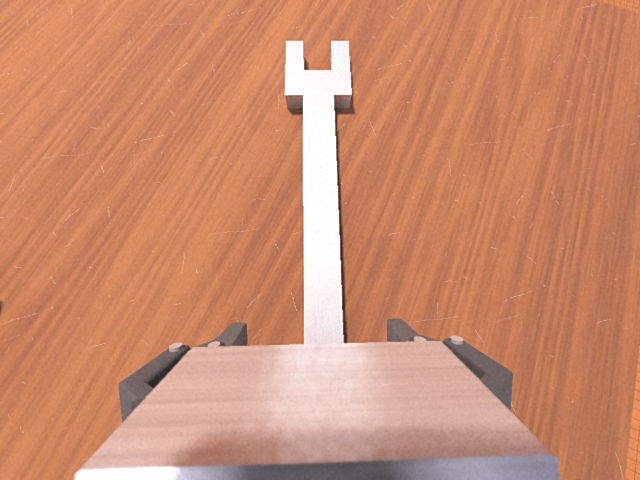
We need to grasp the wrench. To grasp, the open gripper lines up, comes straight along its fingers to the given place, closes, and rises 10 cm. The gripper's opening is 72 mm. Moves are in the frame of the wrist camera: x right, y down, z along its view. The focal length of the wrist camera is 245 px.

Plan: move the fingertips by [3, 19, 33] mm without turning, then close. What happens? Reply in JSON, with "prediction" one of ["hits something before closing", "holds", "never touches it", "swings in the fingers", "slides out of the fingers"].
{"prediction": "swings in the fingers"}

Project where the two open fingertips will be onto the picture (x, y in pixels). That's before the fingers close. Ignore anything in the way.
[266, 343] and [377, 340]

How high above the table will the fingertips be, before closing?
9 mm

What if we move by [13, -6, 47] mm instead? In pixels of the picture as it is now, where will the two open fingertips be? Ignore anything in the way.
[285, 299] and [387, 297]

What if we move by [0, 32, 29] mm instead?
[260, 367] and [374, 364]

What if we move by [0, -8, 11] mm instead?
[253, 310] and [381, 307]

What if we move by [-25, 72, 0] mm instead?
[197, 474] and [337, 470]
